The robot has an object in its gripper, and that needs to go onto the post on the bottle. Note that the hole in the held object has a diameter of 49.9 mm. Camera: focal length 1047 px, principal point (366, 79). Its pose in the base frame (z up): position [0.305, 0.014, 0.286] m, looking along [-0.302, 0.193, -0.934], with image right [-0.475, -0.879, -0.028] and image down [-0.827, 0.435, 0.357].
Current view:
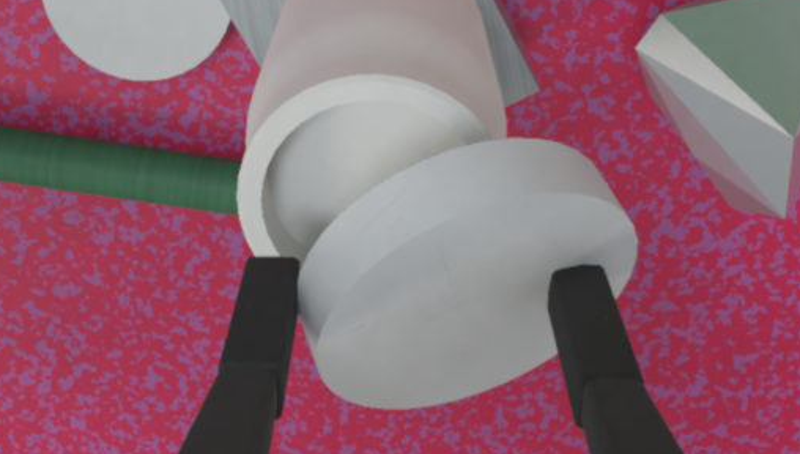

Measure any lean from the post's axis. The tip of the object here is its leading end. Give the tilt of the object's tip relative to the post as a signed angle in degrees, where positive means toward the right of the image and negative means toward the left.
-19°

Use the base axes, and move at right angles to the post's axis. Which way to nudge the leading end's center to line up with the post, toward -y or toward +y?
+y

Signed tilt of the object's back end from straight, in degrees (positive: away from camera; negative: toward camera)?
+25°

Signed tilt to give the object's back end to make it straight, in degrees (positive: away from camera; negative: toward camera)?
-25°

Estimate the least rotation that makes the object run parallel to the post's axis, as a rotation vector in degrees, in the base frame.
[-7, 30, 0]

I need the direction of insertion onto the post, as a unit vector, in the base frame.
[0.00, 0.00, -1.00]

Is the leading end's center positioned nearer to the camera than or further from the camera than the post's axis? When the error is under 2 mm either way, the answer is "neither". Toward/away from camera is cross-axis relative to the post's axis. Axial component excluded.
neither

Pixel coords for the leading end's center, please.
(454, 254)

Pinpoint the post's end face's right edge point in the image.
(505, 202)

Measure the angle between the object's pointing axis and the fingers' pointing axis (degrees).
31°

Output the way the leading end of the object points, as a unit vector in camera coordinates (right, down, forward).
[-0.32, -0.67, 0.67]

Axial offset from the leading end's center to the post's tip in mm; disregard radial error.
16 mm

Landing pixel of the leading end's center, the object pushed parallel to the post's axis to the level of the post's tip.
(449, 206)
